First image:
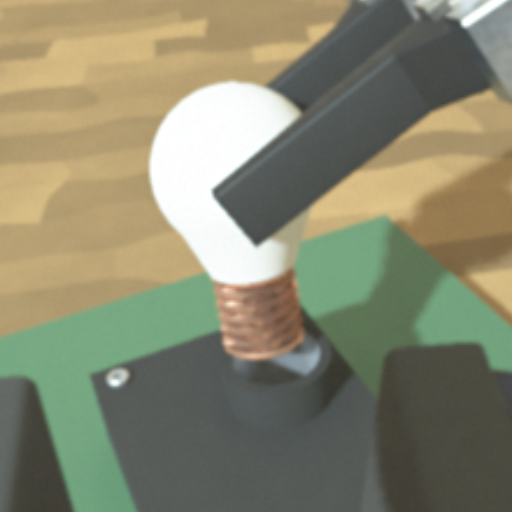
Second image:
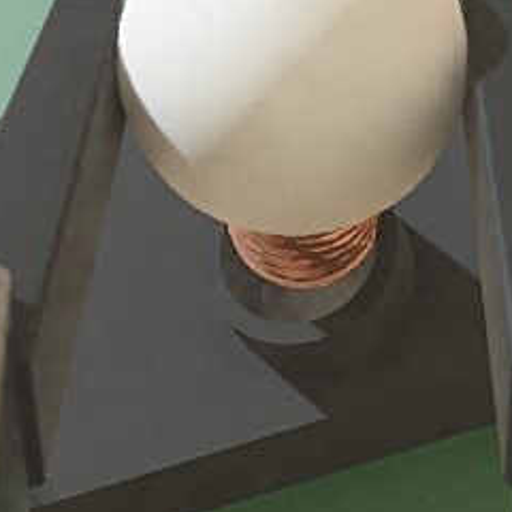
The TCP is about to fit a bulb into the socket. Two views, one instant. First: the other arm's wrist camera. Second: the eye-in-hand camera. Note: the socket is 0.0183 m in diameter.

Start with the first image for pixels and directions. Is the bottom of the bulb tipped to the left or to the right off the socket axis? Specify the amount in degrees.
1° right
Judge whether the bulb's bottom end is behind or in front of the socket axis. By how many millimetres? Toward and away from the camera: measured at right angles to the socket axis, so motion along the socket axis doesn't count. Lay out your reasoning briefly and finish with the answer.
The first image: bottom at x=264, y=341, socket at x=275, y=354
The second image: bottom at x=303, y=220, socket at x=297, y=245
Let g be the gap along the axis, d the offset away from the first image's camera, and s the offset to the right in the first image
s ≈ -1.8 mm
In the first image it looks 2.9 mm out along the axis: 0.76 g + 0.64 d = 2.9
In the second image it looks 1.9 mm out along the axis: 0.45 g - 0.53 d - 0.72 s = 1.9
Solving: g = 2.8 mm, d = 1.2 mm
Answer: 1.2 mm behind
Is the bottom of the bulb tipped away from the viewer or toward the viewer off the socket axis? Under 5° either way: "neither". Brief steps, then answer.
If it were straight, the bulb would be seen about 51° from end-on
It's seen about 64° from end-on
Its back end leans 64 - 51 = 13° away from the viewer, so its bottom points toward the viewer
Answer: Toward
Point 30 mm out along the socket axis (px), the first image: x=259, y=232
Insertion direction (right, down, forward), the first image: [0.08, 0.81, 0.58]
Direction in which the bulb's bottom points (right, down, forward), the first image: [0.13, 0.92, 0.38]
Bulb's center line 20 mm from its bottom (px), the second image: x=298, y=141
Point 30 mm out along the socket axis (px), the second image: x=218, y=129
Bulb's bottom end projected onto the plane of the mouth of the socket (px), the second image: x=309, y=230
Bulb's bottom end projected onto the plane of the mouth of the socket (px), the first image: x=266, y=352
